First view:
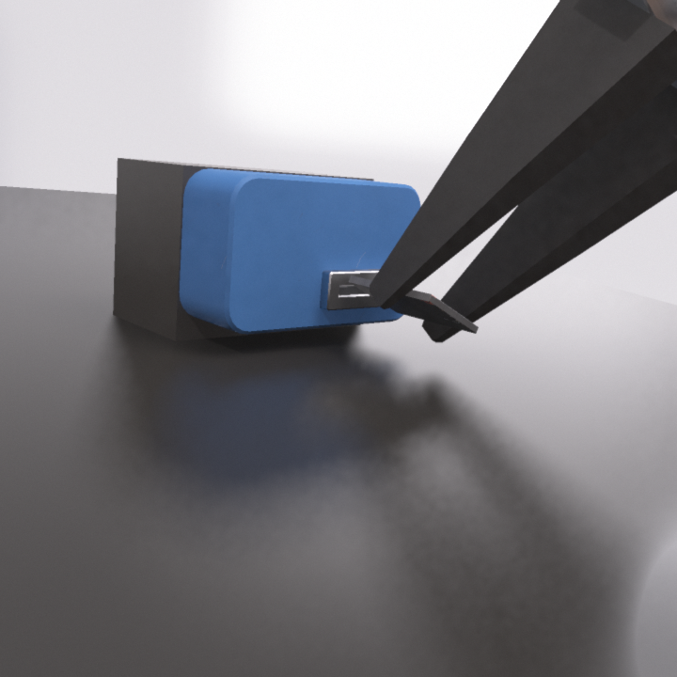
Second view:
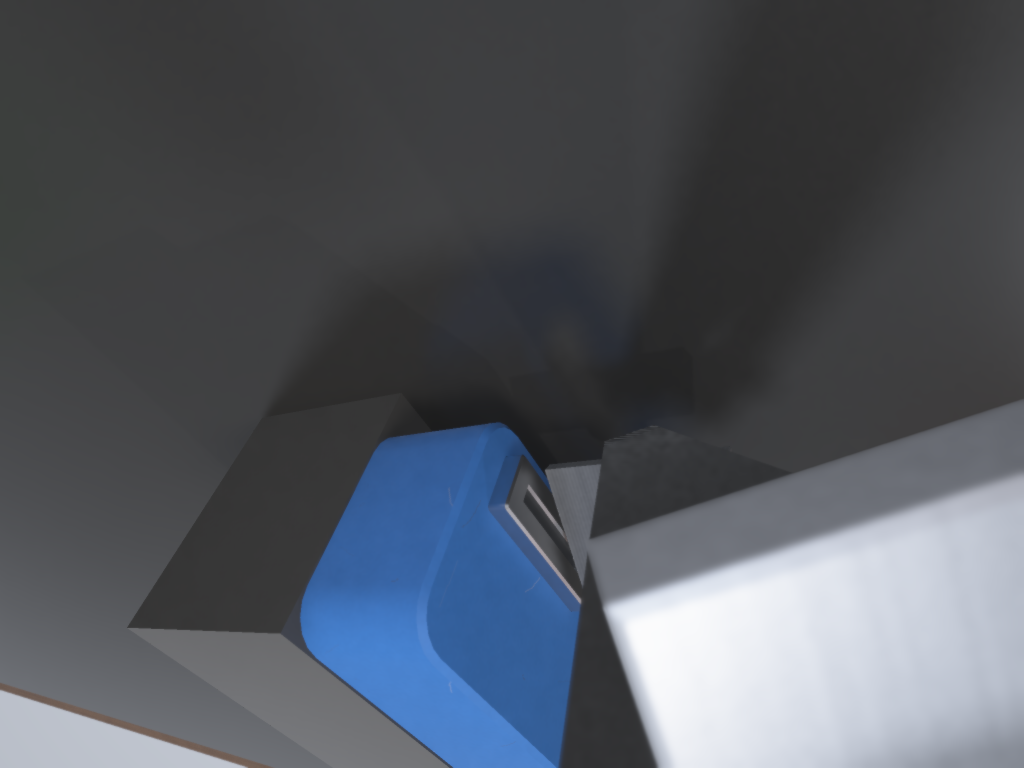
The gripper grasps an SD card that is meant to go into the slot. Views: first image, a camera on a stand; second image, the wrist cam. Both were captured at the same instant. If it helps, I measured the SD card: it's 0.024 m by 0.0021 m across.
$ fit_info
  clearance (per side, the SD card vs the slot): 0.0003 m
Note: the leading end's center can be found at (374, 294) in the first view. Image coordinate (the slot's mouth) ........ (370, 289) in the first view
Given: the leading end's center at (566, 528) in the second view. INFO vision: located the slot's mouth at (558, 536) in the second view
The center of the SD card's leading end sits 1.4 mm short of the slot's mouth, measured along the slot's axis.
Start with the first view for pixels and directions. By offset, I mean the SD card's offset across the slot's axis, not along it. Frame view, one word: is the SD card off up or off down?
down
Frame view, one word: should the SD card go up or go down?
up
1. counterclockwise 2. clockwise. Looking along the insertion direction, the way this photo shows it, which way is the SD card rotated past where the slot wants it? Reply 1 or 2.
2
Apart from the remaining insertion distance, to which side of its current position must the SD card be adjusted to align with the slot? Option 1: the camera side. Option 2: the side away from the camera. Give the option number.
1
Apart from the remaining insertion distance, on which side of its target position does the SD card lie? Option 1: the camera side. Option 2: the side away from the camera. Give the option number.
2
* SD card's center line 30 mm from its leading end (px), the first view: (449, 313)
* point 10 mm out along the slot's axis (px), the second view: (609, 533)
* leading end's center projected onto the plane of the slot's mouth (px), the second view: (559, 528)
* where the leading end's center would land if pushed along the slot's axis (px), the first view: (371, 293)
